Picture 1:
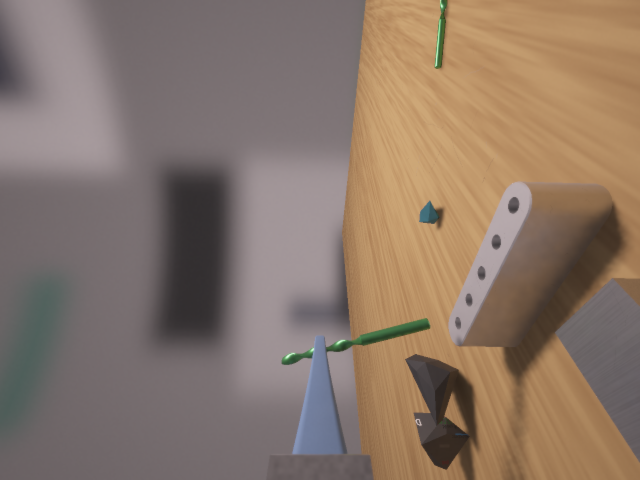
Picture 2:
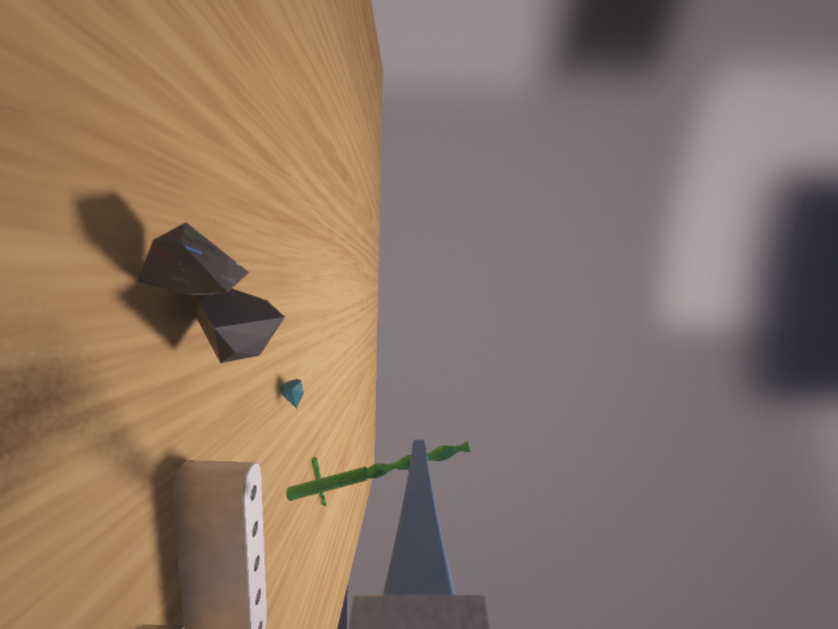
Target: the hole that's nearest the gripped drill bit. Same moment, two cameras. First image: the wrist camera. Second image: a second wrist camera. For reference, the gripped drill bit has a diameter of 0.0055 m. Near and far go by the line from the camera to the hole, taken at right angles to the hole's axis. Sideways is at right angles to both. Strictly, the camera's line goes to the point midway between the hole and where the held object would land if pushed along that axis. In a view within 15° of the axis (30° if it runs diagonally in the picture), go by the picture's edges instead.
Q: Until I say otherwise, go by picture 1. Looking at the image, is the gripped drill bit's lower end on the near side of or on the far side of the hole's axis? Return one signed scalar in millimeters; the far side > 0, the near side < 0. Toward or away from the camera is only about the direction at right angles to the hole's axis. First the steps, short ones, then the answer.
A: Picture 1: leading end at (429, 323), hole at (458, 323)
Picture 2: leading end at (288, 494), hole at (253, 493)
Let g be the gap along the axis, d the offset away from picture 1's camera, and s the offset downward in picture 1
s ≈ 0.2 mm
In picture 1 it looks 13.1 mm out along the axis: 0.9 g + 0.43 d = 13.1
In picture 2 it looks 0.0 mm across the axis (down is positive): -1.0 d - 0.07 s = 0.0
Solving: g = 14.6 mm, d = 0.0 mm
Answer: 0.0
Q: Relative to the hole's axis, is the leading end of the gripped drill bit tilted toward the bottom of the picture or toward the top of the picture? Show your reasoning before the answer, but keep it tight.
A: Leading end at (429, 323)
50 mm back along its center line: (332, 347)
If it were straight, that would be at (328, 321)
The difference has a component of 27.6 px toward the bottom of the picture
At about 2.08 px/mm, that's 27.6 / 2.08 = 13.3 mm
Its rear end leans asin(13.3 / 50) = 15° that way, so its leading end points toward the top of the picture
Answer: up
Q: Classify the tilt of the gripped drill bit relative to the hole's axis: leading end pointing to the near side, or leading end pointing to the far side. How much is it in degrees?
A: near side, 14 deg
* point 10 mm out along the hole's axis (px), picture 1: (438, 322)
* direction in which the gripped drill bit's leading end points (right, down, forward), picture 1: [0.95, -0.29, -0.13]
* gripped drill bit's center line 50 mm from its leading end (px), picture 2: (402, 463)
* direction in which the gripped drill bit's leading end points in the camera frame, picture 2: [-0.95, 0.30, 0.12]
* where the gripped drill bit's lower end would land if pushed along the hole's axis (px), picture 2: (253, 493)
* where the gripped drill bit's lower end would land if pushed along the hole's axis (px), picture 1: (458, 323)
